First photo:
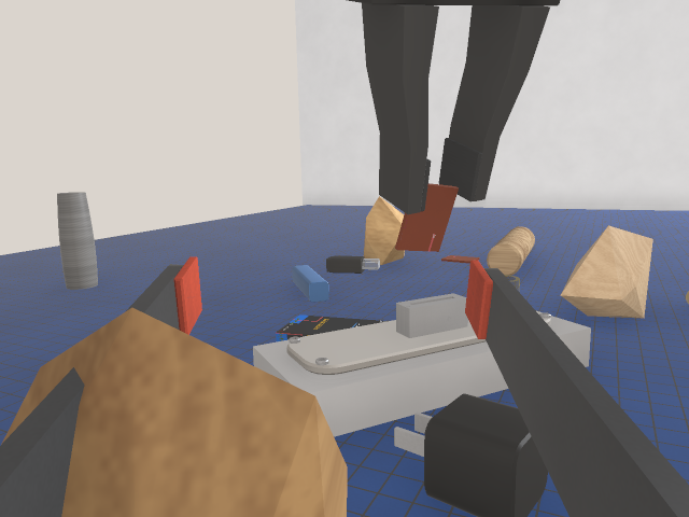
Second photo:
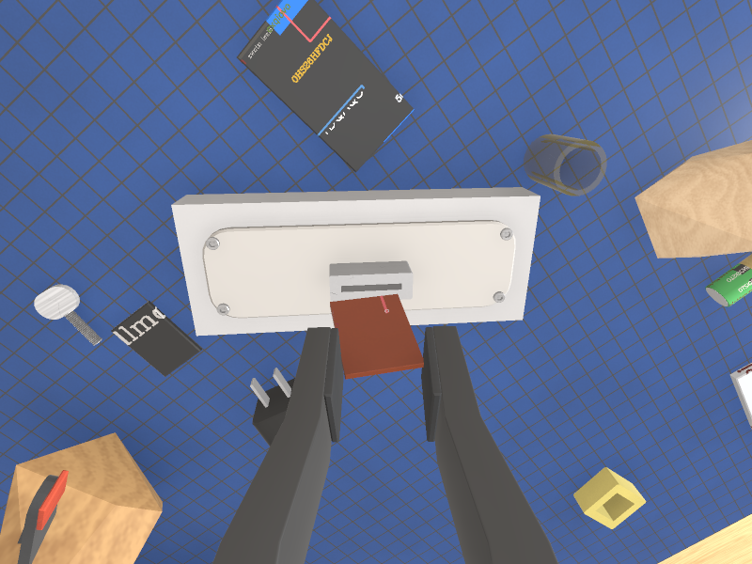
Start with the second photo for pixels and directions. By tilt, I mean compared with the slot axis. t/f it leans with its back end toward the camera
false
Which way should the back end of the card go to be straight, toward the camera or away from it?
Toward the camera, by 17°.
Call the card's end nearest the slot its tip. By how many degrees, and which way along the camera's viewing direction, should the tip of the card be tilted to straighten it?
17° away from the camera
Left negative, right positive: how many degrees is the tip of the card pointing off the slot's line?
-5°
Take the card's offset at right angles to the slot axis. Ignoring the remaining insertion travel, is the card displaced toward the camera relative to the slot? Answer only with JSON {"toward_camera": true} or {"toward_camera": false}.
{"toward_camera": true}
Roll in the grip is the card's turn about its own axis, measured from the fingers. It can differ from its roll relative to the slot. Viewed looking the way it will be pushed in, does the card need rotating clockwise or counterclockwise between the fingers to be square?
counterclockwise
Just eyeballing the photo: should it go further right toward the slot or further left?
It should go further right.
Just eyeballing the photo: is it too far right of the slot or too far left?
It's too far left.
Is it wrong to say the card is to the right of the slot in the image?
Yes
